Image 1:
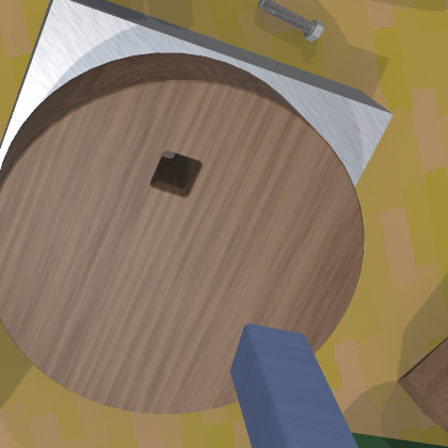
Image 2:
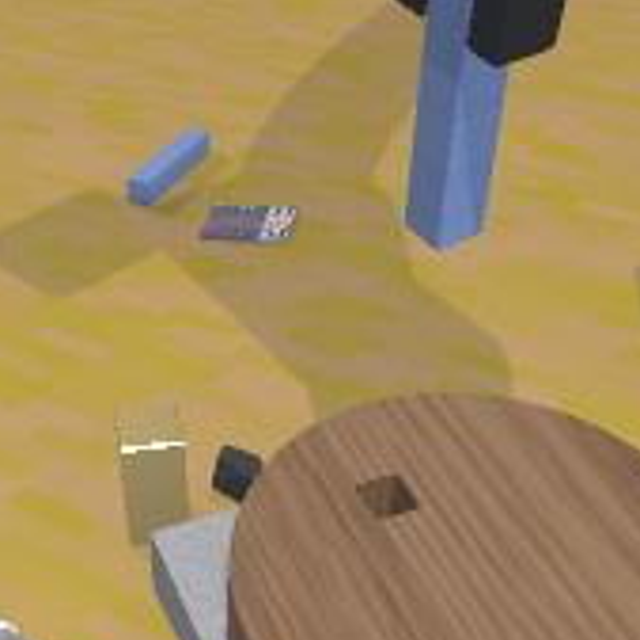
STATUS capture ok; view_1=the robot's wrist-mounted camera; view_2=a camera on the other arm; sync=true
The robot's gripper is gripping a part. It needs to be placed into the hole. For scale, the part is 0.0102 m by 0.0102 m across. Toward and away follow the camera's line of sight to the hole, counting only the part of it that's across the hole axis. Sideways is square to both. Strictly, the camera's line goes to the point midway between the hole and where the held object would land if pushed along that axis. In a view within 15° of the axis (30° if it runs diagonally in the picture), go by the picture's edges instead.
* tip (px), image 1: [267, 355]
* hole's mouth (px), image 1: [176, 174]
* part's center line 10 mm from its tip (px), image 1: [285, 402]
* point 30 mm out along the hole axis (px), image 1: [198, 234]
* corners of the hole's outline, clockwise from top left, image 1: [164, 149], [203, 162], [187, 198], [149, 185]
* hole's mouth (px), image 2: [386, 495]
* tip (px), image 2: [442, 226]
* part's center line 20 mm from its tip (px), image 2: [456, 128]
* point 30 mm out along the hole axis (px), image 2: [405, 395]
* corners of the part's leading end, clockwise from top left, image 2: [401, 222], [448, 202], [484, 231], [437, 252]
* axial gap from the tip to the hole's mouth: 69 mm
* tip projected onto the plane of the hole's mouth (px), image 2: [394, 485]
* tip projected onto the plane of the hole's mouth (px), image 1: [189, 171]

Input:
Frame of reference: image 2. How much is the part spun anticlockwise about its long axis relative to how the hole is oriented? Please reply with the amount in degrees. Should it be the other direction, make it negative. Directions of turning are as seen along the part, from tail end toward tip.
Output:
+9

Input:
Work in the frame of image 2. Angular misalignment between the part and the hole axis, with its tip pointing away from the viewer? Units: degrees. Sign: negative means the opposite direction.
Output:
+1

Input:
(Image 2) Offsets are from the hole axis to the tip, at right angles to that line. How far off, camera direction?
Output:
3 mm too far from the camera.

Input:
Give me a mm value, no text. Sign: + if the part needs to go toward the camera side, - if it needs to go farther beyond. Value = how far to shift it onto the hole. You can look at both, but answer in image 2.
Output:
3

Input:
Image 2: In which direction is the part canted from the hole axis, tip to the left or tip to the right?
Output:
right

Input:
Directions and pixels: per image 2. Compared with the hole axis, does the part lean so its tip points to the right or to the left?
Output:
right

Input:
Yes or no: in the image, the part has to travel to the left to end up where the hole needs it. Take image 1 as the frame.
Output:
Yes

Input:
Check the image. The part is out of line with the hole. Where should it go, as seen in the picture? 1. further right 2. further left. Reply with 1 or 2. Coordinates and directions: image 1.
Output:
2

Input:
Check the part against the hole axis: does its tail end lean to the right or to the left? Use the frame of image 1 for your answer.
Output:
left
